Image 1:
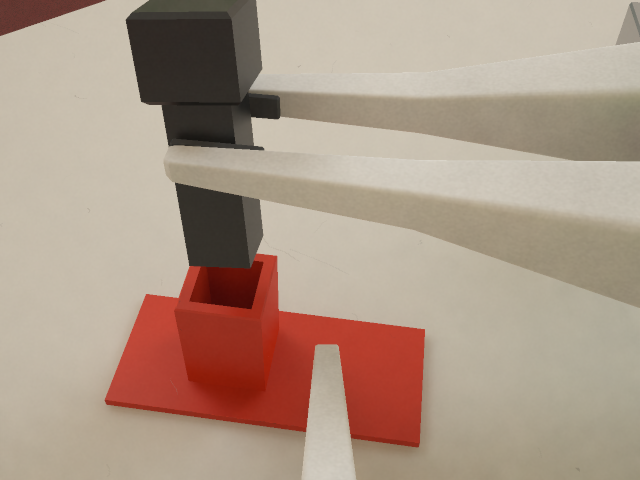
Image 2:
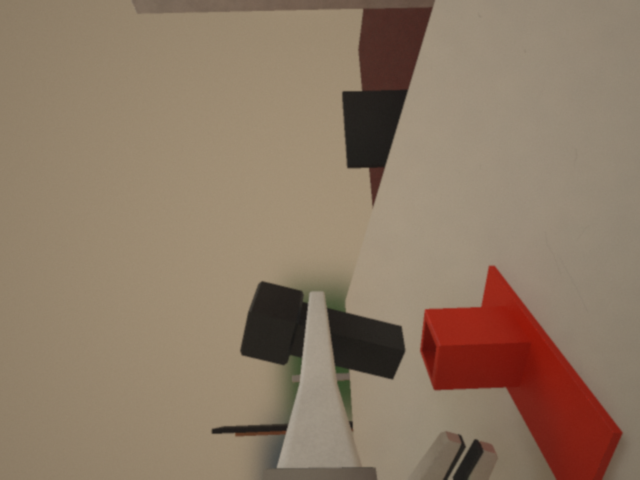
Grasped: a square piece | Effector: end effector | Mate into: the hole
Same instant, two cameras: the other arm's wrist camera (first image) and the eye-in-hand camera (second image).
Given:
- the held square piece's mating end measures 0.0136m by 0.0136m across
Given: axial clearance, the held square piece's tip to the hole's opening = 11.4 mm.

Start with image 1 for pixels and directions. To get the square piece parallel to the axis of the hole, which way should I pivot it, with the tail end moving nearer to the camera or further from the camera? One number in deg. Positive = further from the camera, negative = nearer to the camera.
-16.0
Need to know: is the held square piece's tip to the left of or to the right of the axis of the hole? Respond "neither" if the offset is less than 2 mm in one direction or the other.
neither
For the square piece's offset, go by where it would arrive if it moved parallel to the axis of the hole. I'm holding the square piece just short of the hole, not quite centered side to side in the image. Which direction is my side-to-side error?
Rightward.
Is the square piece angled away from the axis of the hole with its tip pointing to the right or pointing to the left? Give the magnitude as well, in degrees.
right, 1.5 deg
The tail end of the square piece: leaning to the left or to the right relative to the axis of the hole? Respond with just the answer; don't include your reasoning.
left
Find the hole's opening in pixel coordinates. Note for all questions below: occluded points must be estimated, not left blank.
x=227, y=281
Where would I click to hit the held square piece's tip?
x=227, y=250
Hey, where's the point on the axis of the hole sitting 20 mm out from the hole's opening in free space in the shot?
x=220, y=221
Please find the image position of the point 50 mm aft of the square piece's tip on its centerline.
x=196, y=24
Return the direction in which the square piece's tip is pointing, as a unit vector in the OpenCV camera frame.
[0.04, 0.85, 0.53]
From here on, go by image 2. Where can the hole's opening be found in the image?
x=428, y=348
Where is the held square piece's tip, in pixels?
x=397, y=352
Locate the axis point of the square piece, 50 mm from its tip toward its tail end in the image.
x=261, y=319
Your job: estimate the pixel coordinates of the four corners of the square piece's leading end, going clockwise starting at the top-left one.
x=401, y=326, x=405, y=351, x=393, y=379, x=390, y=353
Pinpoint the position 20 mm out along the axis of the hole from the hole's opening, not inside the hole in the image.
x=373, y=350
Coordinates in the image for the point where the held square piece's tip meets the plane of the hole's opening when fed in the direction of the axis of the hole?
x=429, y=351
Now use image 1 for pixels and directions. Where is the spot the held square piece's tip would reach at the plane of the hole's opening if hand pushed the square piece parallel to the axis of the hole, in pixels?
x=230, y=282
